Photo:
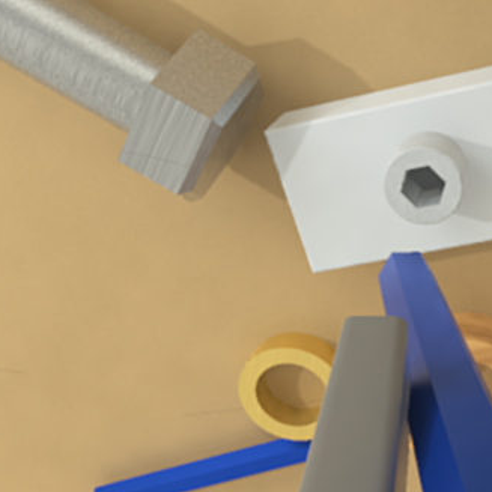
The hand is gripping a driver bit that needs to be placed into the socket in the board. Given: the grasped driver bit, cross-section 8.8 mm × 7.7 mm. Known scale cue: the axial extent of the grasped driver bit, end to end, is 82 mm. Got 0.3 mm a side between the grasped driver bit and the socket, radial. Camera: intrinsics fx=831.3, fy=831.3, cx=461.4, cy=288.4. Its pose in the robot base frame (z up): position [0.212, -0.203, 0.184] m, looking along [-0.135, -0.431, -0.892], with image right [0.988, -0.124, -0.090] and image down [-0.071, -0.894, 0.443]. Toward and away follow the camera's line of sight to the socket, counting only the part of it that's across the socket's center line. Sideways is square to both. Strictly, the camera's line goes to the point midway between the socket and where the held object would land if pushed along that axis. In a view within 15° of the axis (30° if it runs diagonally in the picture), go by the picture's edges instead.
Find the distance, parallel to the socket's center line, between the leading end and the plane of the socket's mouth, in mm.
37.6 mm
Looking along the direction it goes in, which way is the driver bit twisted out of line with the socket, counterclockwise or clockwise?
It's twisted 14° clockwise out of line.
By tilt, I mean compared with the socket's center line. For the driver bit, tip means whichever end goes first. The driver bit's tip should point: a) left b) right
b
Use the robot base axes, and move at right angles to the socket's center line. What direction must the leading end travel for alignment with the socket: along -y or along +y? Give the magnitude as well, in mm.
1.6 mm +y
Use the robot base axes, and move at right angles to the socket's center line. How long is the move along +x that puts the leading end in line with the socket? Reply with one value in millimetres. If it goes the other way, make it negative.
-2.0
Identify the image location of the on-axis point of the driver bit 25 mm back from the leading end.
(421, 319)
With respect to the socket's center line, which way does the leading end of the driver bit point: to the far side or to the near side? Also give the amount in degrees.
16 degrees to the far side
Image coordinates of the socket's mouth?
(422, 187)
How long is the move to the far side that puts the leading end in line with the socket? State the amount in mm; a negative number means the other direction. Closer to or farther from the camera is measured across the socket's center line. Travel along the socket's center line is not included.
-0.5
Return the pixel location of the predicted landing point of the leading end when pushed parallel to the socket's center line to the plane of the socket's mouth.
(434, 194)
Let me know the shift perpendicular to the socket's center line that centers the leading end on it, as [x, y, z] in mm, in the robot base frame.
[-2.0, 1.6, 0.0]
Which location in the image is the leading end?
(405, 274)
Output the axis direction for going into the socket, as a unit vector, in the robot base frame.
[0.00, 0.00, -1.00]
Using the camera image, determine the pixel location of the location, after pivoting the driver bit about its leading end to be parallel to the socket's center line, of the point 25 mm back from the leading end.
(377, 355)
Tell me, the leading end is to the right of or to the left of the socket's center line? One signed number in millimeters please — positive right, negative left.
2.6
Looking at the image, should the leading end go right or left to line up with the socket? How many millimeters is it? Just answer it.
2.6 mm left
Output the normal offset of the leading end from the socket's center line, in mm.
2.6
